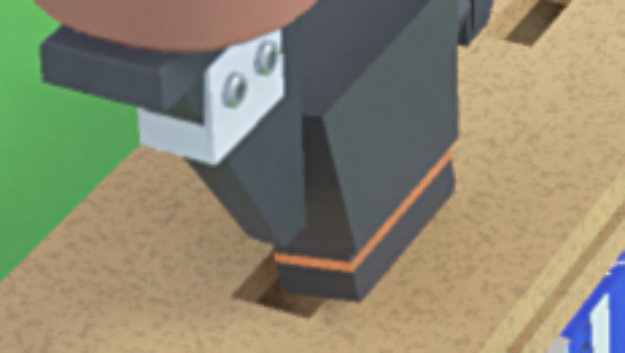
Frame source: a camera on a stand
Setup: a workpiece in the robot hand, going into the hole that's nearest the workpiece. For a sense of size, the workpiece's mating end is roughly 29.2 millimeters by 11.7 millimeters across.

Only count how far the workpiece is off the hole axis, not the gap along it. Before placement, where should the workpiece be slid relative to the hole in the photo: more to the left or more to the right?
It should be slid more to the left.
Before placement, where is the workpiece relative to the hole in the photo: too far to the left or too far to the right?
It's too far to the right.
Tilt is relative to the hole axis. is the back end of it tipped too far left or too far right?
left
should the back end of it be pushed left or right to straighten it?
right
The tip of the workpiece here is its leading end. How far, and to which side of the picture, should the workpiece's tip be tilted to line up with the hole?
8° to the left
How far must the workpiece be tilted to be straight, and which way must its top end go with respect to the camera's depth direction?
4 degrees, top end toward the camera
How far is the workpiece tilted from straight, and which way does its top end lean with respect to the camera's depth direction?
4 degrees, top end away from the camera
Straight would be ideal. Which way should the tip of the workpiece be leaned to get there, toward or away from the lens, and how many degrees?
Away from the lens, 4°
